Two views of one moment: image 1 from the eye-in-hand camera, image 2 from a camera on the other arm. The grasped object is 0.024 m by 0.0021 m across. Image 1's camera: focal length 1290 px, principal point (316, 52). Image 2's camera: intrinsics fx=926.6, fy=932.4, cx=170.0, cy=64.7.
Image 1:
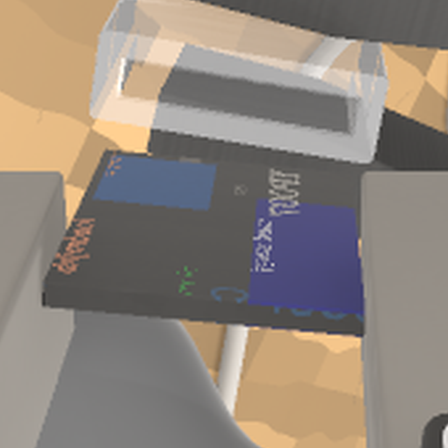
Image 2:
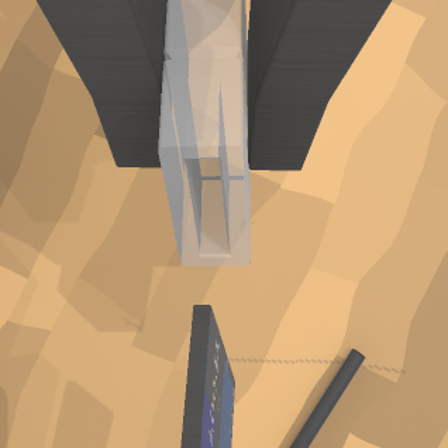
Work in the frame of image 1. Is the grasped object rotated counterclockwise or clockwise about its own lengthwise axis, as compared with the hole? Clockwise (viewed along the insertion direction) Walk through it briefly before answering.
Across its leading end, its midline runs from (104, 158) to (348, 183)
Matched to the hole, that would run from (105, 150) to (347, 191)
So it's rolled about 4° counterclockwise
Final answer: counterclockwise

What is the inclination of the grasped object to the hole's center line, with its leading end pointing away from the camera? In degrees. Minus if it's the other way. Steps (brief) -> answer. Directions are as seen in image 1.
If it were straight, the grasped object would be seen about 22° from end-on
It's seen about 19° from end-on
Its tail end leans 22 - 19 = 3° towards the camera, so its leading end points away from the camera
Final answer: 3

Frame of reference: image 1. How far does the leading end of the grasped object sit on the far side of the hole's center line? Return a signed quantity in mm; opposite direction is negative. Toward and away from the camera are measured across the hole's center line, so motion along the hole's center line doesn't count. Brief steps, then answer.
Image 1: leading end at (227, 171), hole at (238, 97)
Image 2: leading end at (216, 344), hole at (208, 212)
Let g be the gap along the axis, d the offset away from image 1's camera, and s the offset to the right in image 1
s ≈ 0.0 mm
In image 1 it looks 7.3 mm out along the axis: 0.32 g + 0.95 d = 7.3
In image 2 it looks 16.2 mm out along the axis: 0.87 g - 0.05 d - 0.49 s = 16.2
Solving: g = 18.7 mm, d = 1.4 mm
Final answer: 1.4

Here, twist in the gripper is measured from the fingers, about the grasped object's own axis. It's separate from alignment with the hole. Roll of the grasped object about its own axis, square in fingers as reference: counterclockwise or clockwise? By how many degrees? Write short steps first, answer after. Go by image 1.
Across its leading end, its midline runs from (104, 158) to (348, 183)
Square in the fingers, that would run from (104, 171) to (349, 170)
So it's rolled about 6° clockwise
Final answer: 6° clockwise
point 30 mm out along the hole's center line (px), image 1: (221, 205)
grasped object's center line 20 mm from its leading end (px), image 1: (214, 248)
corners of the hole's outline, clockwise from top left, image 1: (124, 60), (357, 99), (350, 135), (119, 96)
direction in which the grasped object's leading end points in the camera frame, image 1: [-0.02, -0.23, 0.97]
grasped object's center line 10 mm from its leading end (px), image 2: (210, 427)
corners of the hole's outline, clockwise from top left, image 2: (184, 160), (218, 159), (228, 256), (200, 256)
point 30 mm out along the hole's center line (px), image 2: (203, 439)
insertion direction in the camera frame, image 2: [0.04, -0.78, 0.62]
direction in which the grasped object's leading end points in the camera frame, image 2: [0.10, -0.79, 0.61]
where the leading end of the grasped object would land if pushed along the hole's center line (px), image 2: (217, 211)
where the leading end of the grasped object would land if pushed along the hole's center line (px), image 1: (236, 108)
